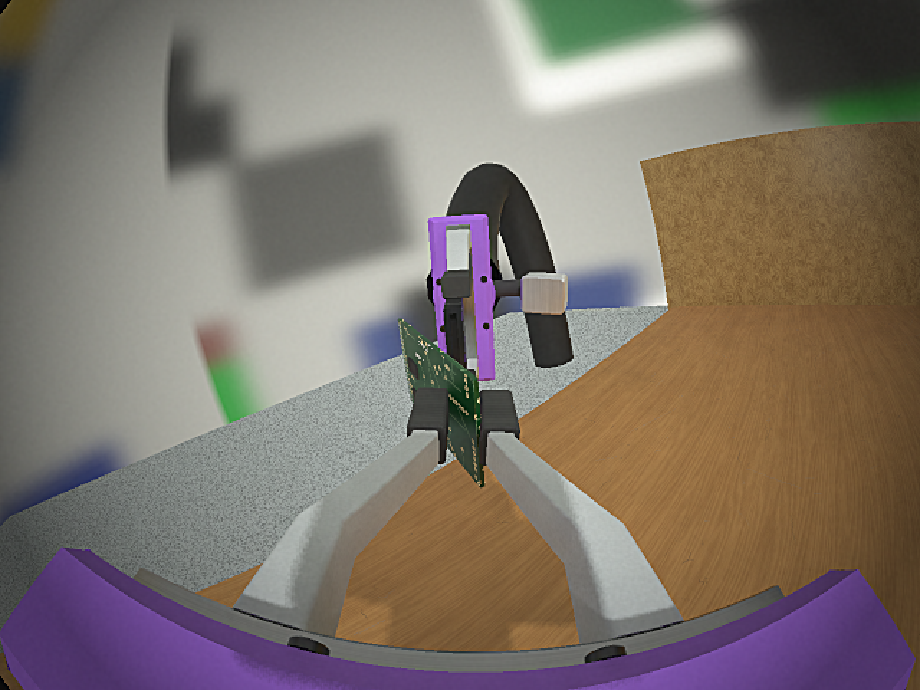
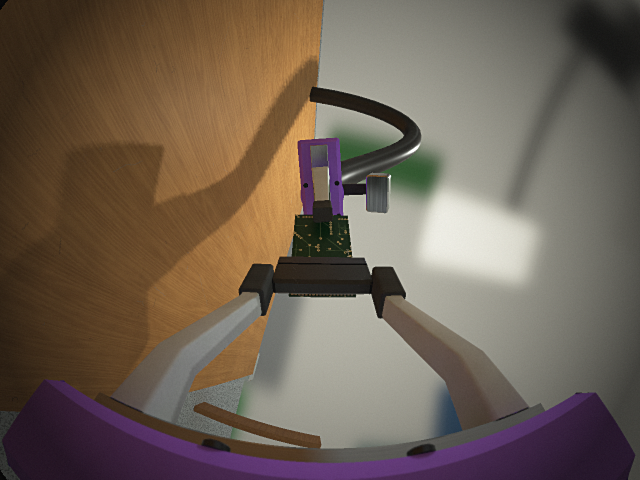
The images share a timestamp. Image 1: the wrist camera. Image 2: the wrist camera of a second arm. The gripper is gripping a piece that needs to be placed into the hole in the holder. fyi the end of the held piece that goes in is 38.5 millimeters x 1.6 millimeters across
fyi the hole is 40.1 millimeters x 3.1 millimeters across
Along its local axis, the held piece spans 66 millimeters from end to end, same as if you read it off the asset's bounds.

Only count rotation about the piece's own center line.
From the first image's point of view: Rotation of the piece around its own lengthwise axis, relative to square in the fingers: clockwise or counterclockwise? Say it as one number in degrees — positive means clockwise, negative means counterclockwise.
-6.5
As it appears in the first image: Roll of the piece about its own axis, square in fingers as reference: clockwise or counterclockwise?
Counterclockwise
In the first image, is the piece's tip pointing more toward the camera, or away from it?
Away
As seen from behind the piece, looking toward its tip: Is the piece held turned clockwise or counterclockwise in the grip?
Counterclockwise
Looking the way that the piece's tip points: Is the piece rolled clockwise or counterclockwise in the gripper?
Counterclockwise
